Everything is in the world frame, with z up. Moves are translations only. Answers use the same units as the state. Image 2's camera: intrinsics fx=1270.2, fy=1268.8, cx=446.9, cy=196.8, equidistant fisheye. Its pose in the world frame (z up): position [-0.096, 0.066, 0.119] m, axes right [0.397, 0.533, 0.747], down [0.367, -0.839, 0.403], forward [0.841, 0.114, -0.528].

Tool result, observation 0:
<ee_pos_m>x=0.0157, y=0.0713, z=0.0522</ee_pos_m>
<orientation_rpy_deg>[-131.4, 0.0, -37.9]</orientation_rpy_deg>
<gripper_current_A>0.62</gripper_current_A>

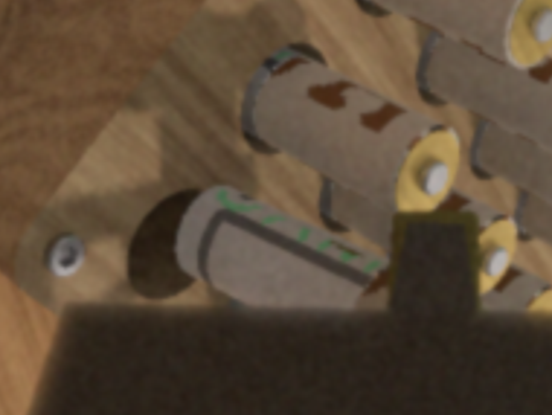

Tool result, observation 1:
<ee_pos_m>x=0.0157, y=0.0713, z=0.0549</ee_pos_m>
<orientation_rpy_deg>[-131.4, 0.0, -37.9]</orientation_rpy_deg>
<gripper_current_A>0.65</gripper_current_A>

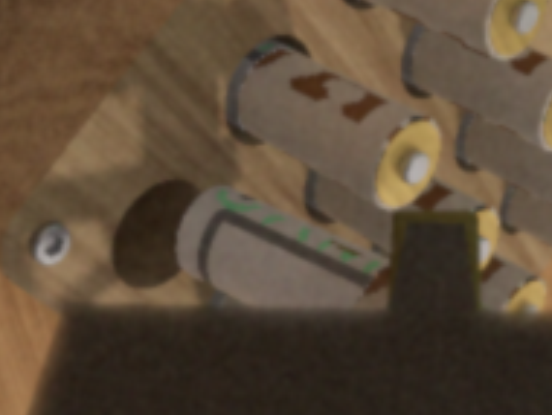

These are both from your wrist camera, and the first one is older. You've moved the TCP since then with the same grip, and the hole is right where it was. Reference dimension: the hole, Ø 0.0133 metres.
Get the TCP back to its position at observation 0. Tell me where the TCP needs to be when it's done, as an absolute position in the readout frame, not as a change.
x=0.0157, y=0.0713, z=0.0522
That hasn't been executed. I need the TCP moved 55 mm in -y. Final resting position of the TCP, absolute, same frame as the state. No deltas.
x=0.0157, y=0.0163, z=0.0549
